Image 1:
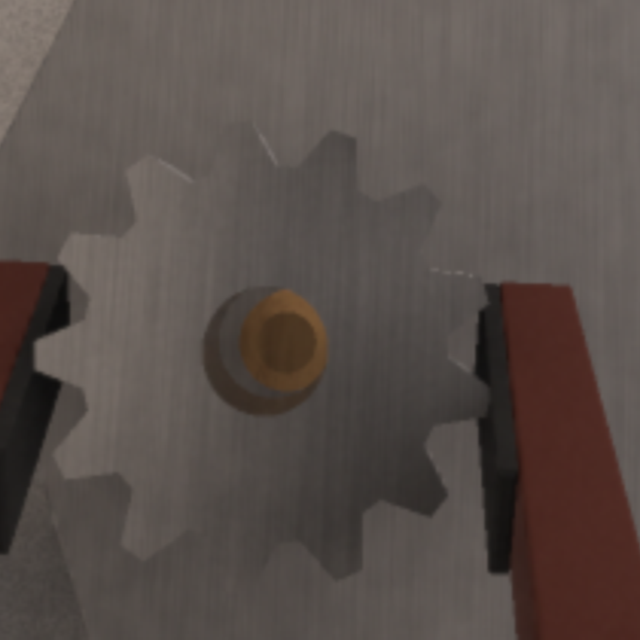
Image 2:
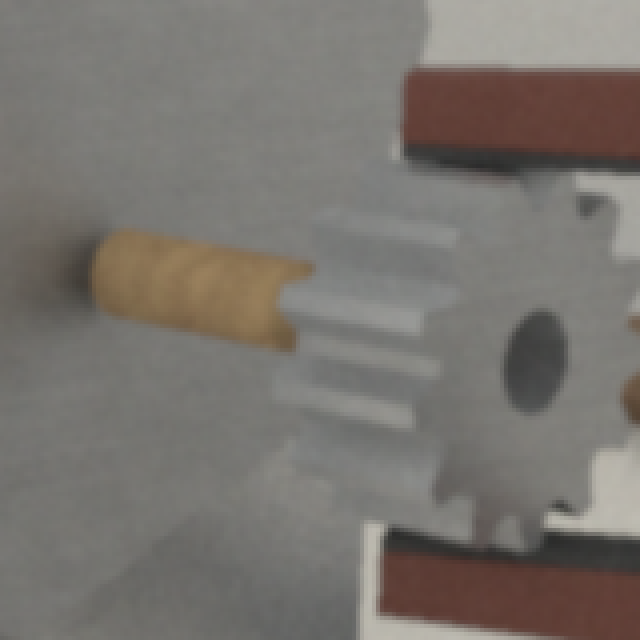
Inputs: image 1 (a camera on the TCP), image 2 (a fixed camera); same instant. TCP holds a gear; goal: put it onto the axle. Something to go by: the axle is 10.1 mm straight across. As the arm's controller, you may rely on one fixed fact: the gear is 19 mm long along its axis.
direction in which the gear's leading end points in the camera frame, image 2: [-0.70, -0.12, 0.70]
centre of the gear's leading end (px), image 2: [395, 334]
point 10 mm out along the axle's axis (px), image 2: [384, 324]
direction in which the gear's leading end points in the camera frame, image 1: [-0.02, 0.21, 0.98]
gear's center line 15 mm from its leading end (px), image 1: [267, 348]
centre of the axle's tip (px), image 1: [286, 342]
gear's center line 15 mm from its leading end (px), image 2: [508, 357]
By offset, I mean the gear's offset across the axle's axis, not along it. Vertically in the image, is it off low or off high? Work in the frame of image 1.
High
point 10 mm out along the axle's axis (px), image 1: [282, 347]
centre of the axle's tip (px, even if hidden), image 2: [312, 310]
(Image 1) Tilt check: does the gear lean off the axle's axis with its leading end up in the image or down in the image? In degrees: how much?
0°
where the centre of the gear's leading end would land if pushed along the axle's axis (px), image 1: [280, 333]
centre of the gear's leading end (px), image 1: [274, 339]
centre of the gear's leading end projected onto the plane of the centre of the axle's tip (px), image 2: [306, 317]
